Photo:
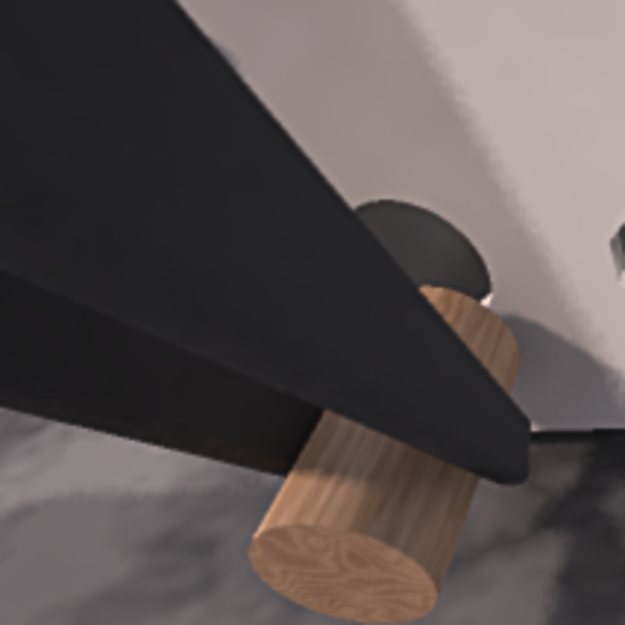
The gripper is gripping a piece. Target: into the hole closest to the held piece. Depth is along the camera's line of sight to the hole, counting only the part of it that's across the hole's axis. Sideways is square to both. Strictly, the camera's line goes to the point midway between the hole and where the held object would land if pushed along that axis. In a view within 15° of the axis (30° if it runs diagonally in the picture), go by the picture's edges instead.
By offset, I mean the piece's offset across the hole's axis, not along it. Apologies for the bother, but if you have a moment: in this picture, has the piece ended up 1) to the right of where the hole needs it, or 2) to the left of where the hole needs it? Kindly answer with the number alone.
1
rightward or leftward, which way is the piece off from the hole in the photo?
rightward
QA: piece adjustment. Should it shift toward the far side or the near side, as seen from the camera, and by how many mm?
Near side, 8.1 mm
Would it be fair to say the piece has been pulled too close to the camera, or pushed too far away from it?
pushed
